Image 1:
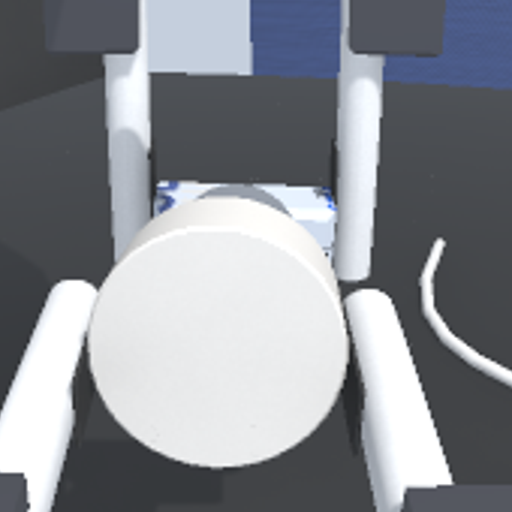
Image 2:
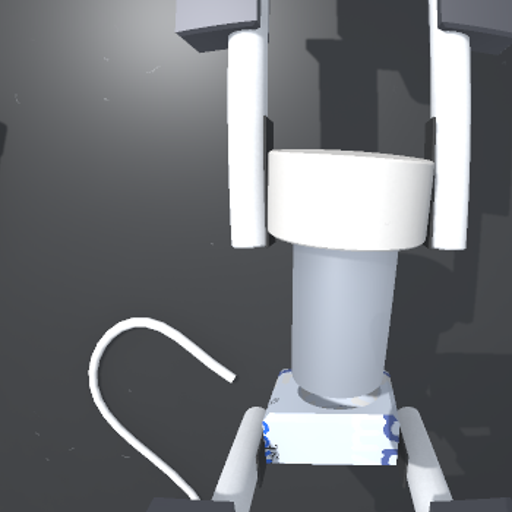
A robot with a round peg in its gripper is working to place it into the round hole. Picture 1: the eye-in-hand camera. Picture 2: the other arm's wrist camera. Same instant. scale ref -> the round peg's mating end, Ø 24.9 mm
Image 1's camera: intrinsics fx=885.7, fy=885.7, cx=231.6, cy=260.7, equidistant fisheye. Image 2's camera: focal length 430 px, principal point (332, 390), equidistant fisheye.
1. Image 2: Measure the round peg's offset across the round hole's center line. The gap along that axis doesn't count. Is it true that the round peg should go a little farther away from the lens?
Yes
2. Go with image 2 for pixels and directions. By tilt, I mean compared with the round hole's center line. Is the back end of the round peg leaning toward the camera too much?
Yes
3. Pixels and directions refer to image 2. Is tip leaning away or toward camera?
away
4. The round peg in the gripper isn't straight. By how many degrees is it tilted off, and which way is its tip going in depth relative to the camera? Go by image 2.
7.7°, tip away from the camera
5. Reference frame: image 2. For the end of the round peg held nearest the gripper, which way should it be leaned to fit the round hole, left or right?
left
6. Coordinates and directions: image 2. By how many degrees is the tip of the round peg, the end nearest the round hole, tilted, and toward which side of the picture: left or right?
3.1° to the left
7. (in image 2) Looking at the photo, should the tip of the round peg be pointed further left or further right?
It should be pointed further right.
